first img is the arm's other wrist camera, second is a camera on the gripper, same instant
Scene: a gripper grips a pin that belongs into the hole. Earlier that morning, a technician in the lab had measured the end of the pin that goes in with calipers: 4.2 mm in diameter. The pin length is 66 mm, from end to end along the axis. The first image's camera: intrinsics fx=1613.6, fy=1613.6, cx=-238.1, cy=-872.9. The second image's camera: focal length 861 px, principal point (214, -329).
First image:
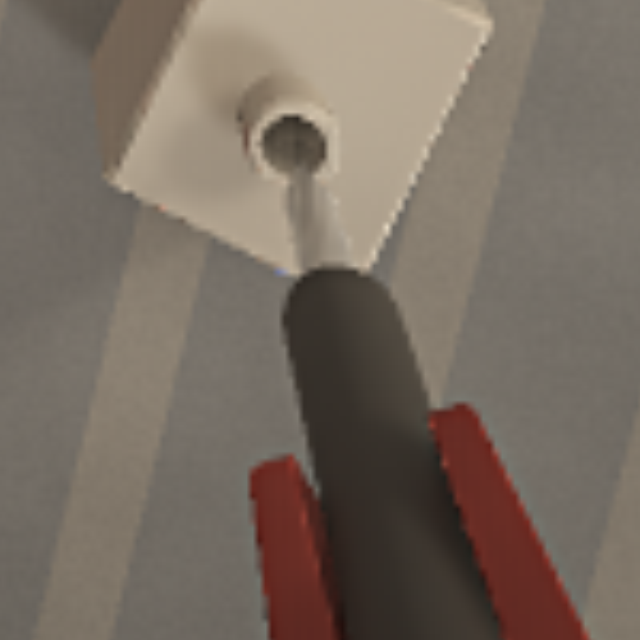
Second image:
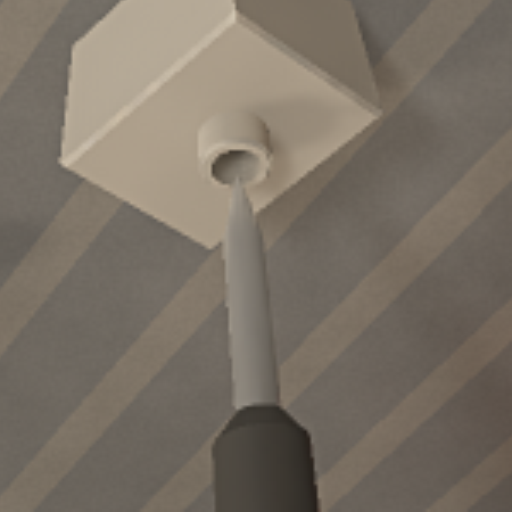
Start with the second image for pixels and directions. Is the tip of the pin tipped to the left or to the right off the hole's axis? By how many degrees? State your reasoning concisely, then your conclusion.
Tip at (237, 178)
20 mm back along its center line: (257, 405)
If it were straight, that would be at (258, 387)
The difference has a component of 2.4 px to the left
At about 11.32 px/mm, that's 2.4 / 11.32 = 0.2 mm
Its back end leans asin(0.2 / 20) = 1° that way, so its tip points to the right
Answer: Right, 1°
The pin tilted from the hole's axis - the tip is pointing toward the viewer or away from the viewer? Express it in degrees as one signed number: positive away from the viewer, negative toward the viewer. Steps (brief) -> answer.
If it were straight, the pin would be seen about 53° from end-on
It's seen about 61° from end-on
Its back end leans 61 - 53 = 8° away from the viewer, so its tip points toward the viewer
Answer: -8
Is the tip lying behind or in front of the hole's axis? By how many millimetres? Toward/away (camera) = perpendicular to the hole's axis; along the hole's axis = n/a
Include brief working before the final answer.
The second image: tip at (237, 178), hole at (236, 167)
The first image: tip at (299, 166), hole at (293, 147)
Let g be the gap along the axis, d the offset away from the second image's camera, and s the offset to the right in the second image
s ≈ 0.1 mm
In the second image it looks 1.0 mm out along the axis: 0.79 g + 0.61 d = 1.0
In the first image it looks 1.4 mm out along the axis: 0.56 g - 0.82 d + 0.11 s = 1.4
Solving: g = 1.7 mm, d = -0.5 mm
Answer: In front, 0.5 mm
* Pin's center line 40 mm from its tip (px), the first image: (390, 500)
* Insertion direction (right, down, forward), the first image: [0.13, -0.03, 0.99]
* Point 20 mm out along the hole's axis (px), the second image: (256, 370)
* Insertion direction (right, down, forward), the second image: [-0.07, -0.37, 0.92]
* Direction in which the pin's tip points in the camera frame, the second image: [-0.07, -0.51, 0.86]
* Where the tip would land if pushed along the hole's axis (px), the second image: (236, 164)
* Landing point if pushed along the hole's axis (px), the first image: (295, 153)
